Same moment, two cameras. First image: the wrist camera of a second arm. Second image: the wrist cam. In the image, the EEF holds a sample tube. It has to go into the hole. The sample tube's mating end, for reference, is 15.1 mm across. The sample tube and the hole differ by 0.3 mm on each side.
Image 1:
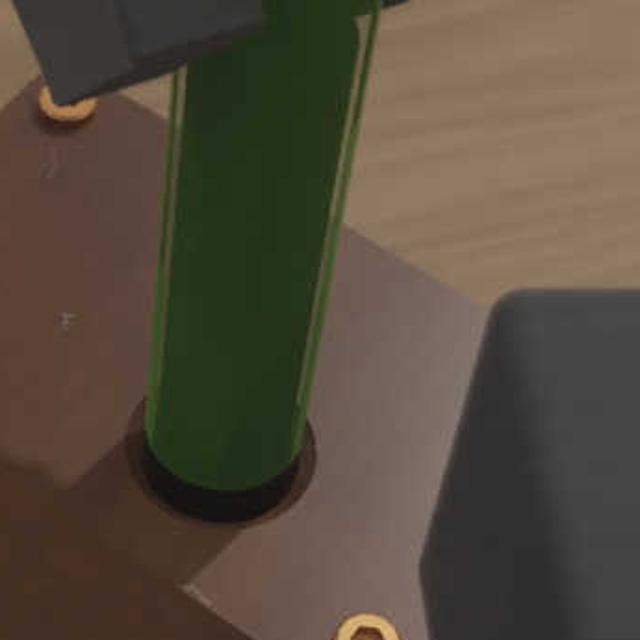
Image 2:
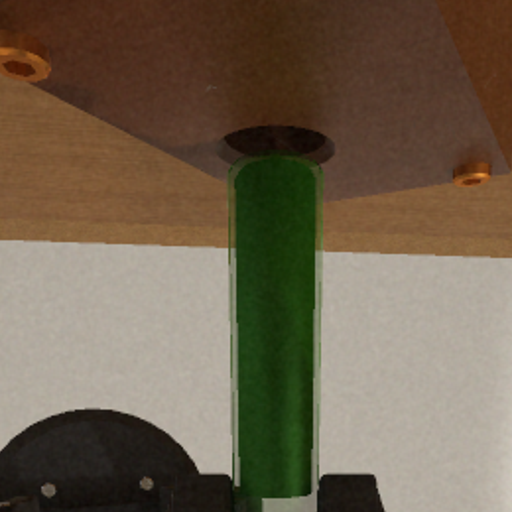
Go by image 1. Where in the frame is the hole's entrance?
(220, 446)
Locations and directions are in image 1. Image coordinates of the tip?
(223, 432)
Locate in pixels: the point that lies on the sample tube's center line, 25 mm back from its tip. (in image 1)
(245, 261)
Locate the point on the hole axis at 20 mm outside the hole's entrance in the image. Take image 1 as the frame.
(243, 326)
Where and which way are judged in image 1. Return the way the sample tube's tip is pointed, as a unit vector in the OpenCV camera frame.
[0.02, 0.56, 0.83]
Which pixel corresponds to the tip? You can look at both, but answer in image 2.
(275, 169)
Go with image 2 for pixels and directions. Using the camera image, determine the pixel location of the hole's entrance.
(275, 151)
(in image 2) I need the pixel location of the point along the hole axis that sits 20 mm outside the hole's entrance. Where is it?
(275, 290)
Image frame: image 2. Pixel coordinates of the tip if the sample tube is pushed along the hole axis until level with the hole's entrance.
(275, 150)
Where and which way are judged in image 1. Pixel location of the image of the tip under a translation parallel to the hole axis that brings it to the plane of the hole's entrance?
(220, 446)
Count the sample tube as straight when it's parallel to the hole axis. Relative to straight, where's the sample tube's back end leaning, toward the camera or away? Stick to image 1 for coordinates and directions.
It's leaning away from the camera.
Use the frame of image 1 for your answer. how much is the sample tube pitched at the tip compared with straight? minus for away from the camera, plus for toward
+3°
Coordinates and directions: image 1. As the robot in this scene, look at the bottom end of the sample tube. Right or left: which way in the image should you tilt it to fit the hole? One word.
left
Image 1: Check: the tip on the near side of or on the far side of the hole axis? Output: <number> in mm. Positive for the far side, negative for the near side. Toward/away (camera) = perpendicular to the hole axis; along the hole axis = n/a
0
